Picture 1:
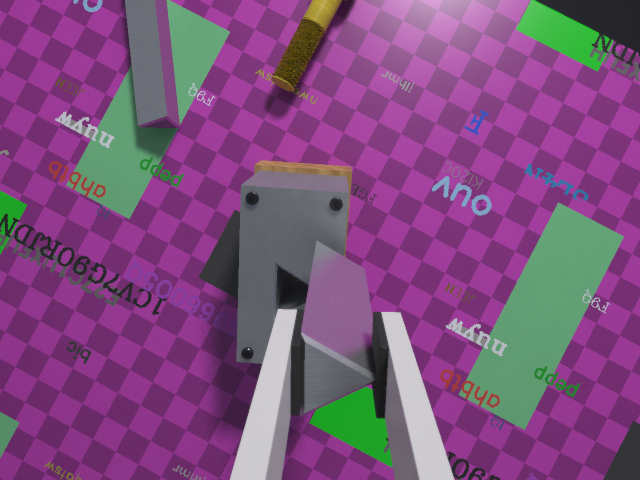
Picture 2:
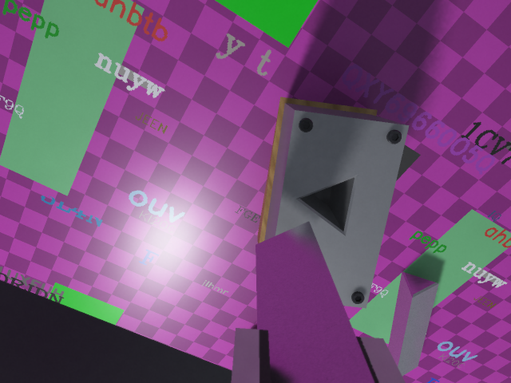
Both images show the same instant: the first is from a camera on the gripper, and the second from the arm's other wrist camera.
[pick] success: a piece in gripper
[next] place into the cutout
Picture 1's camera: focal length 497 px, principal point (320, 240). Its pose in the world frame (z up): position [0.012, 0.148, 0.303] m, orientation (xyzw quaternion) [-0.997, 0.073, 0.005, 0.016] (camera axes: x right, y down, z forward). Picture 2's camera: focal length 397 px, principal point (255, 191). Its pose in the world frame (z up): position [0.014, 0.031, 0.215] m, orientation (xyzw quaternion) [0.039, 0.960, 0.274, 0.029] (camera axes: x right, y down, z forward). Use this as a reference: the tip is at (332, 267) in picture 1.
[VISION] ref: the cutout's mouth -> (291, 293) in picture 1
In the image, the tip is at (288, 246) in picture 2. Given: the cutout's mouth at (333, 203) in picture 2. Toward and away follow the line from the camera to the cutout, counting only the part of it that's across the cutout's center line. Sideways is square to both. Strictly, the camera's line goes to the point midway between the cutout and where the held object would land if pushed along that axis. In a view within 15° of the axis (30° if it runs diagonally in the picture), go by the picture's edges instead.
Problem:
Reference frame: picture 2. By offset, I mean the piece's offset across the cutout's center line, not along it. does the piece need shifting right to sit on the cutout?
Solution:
yes

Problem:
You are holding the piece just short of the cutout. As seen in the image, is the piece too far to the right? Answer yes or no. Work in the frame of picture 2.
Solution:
No

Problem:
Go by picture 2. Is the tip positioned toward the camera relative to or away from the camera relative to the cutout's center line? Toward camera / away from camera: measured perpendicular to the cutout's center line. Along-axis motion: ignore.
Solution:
away

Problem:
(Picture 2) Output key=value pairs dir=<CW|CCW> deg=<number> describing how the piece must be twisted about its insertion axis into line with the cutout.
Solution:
dir=CW deg=3

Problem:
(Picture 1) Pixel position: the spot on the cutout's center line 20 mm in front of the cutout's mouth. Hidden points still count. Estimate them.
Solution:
(287, 309)

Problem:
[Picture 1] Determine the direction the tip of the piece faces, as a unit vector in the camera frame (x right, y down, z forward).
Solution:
[0.04, -0.25, 0.97]

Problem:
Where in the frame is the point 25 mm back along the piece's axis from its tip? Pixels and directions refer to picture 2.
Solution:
(294, 273)

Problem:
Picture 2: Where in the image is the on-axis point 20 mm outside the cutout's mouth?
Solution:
(342, 218)

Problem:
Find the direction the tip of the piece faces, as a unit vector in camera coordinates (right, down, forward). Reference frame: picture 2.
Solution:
[-0.01, -0.27, 0.96]

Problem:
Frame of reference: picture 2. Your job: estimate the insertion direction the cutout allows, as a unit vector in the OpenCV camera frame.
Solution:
[0.00, -0.27, 0.96]

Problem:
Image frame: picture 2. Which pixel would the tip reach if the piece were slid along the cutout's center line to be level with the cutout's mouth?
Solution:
(286, 236)

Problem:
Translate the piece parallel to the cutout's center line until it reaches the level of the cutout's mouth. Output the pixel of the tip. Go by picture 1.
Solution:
(332, 259)
